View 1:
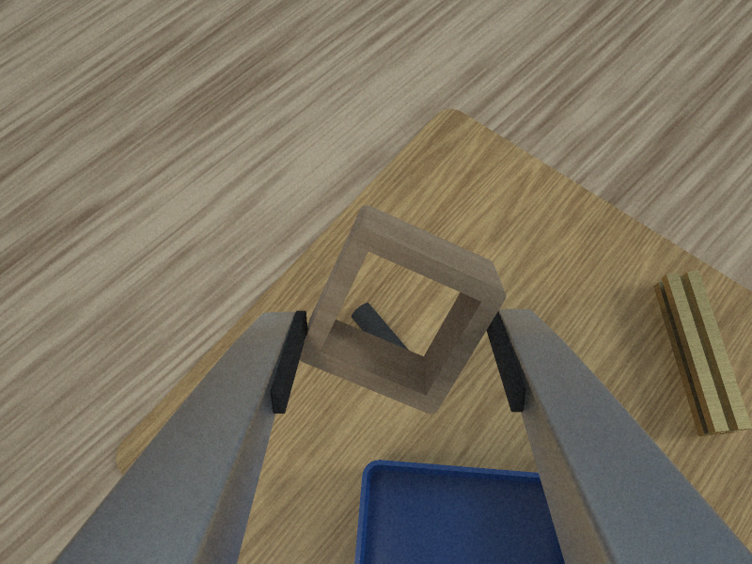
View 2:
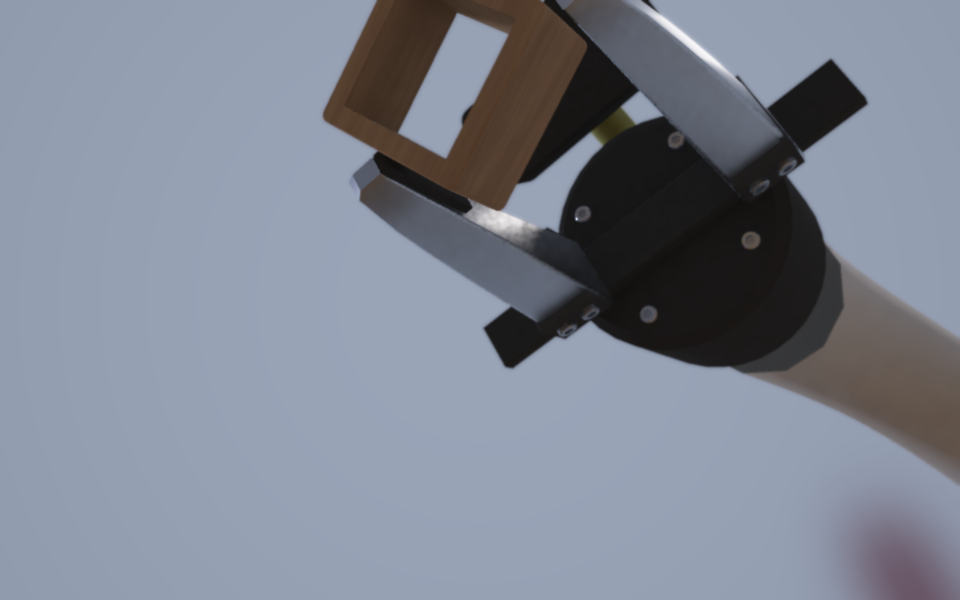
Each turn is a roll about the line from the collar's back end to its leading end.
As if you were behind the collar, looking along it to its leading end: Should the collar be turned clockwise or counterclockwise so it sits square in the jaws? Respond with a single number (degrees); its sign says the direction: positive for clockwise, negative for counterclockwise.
-26
